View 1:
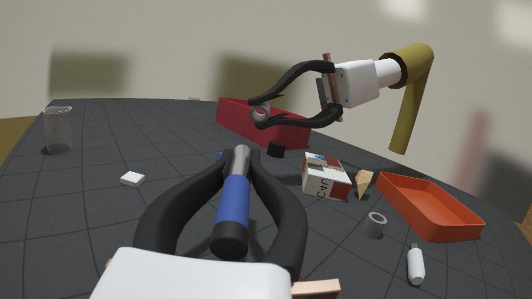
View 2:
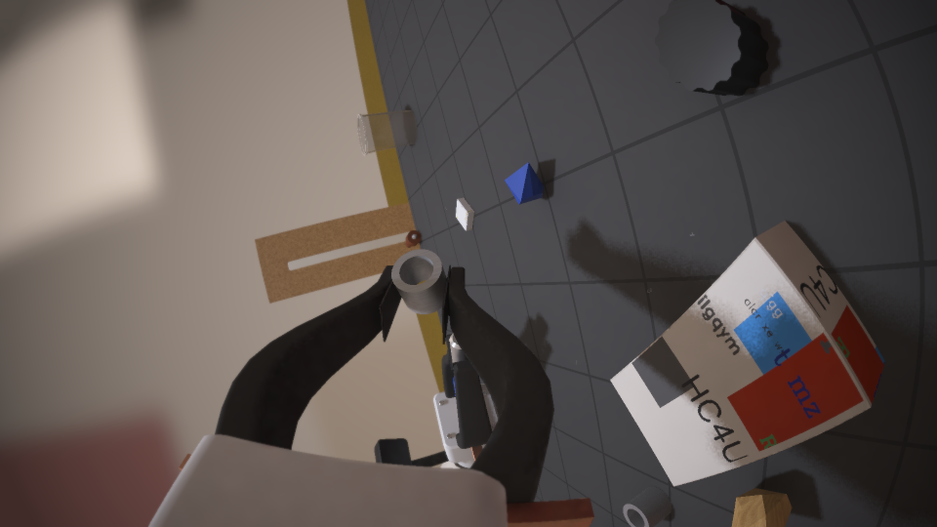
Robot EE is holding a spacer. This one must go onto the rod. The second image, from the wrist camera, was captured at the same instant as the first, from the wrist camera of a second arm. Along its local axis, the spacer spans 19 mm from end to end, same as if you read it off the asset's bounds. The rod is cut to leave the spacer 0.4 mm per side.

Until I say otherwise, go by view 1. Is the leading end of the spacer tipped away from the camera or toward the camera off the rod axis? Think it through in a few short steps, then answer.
Leading end at (258, 114)
10 mm back along its center line: (260, 111)
If it were straight, that would be at (258, 112)
The difference has a component of 1.3 px toward the camera
At about 0.82 px/mm, that's 1.3 / 0.82 = 1.6 mm
Its back end leans asin(1.6 / 10) = 9° that way, so its leading end points away from the camera
Answer: Away
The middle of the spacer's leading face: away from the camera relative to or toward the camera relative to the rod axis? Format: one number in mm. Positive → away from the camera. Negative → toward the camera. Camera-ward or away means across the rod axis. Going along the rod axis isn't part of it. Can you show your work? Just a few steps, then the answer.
View 1: leading end at (258, 114), rod at (242, 151)
View 2: leading end at (426, 293), rod at (460, 338)
Let g be the gap along the axis, d the offset away from view 1's camera, and s the offset to the right in view 1
s ≈ 13.3 mm
In view 1 it looks 43.4 mm out along the axis: 0.42 g - 0.91 d + 0.08 s = 43.4
In view 2 it looks 21.8 mm out along the axis: 0.57 g + 0.21 d - 0.79 s = 21.8
Solving: g = 63.1 mm, d = -17.4 mm
Answer: -17.4
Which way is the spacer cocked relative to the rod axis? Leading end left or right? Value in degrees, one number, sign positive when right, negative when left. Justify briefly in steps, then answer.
Leading end at (258, 114)
10 mm back along its center line: (260, 111)
If it were straight, that would be at (258, 112)
The difference has a component of 1.1 px right
At about 0.85 px/mm, that's 1.1 / 0.85 = 1.3 mm
Its back end leans asin(1.3 / 10) = 7° that way, so its leading end points left
Answer: -7
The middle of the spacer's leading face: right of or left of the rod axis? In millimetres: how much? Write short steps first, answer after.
Leading end at (258, 114), rod at (242, 151)
Gap along the axis ≈ 63.2 mm
Pushed straight on, it lands at (259, 133)
Its miss has a component of 15.3 px right
Scale that way ≈ 1.15 px/mm
Offset = 15.3 / 1.15 = 13.3 mm
Answer: Right, 13.3 mm
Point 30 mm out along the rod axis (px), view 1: (244, 138)
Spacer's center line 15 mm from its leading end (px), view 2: (418, 275)
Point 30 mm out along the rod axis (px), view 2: (457, 307)
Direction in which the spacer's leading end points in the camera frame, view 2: [0.13, 0.59, 0.80]
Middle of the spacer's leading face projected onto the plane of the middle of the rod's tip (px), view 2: (440, 363)
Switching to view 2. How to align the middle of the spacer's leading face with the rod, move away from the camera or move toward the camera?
Away
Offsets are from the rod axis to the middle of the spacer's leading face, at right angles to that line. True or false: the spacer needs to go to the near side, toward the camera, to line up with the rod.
False
